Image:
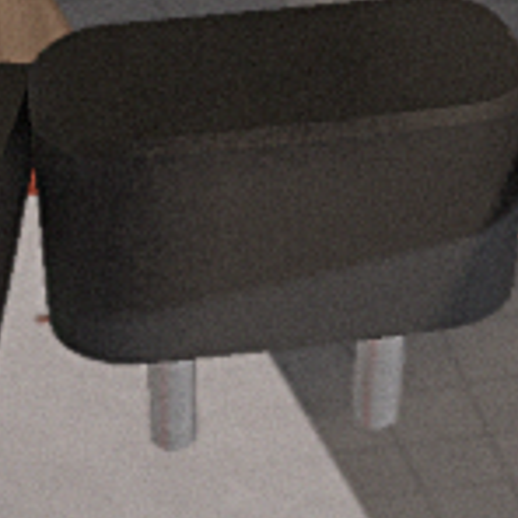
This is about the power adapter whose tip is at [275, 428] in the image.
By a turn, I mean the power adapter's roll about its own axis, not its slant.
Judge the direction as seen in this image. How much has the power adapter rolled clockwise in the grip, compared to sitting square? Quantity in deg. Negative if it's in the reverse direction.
-10
